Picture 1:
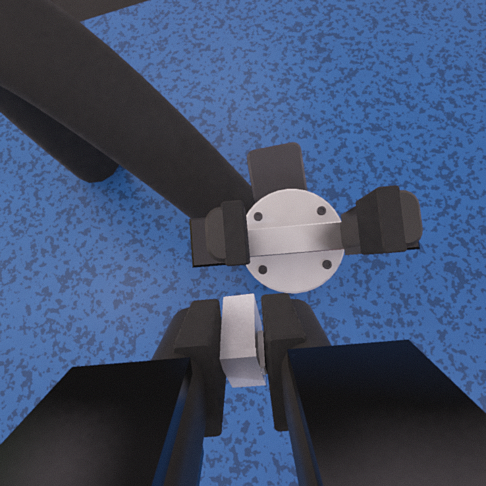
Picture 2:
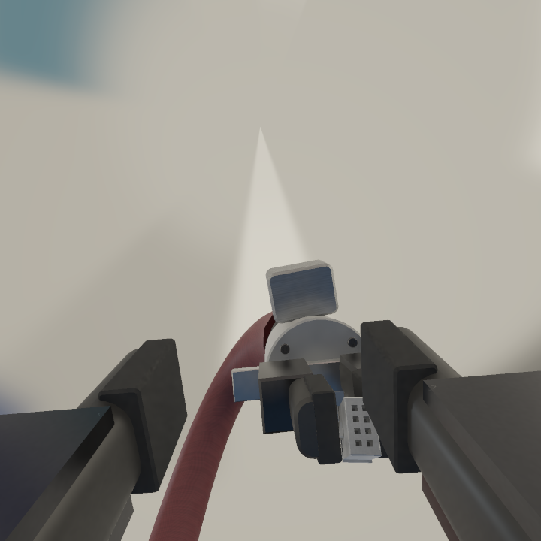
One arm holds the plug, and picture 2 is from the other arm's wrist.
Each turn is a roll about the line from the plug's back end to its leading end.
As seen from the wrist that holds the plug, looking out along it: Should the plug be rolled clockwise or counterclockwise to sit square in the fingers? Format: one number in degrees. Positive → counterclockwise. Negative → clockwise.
-6

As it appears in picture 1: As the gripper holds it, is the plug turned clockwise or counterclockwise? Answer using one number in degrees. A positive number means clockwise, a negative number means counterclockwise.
-6

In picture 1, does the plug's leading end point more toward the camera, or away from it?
away
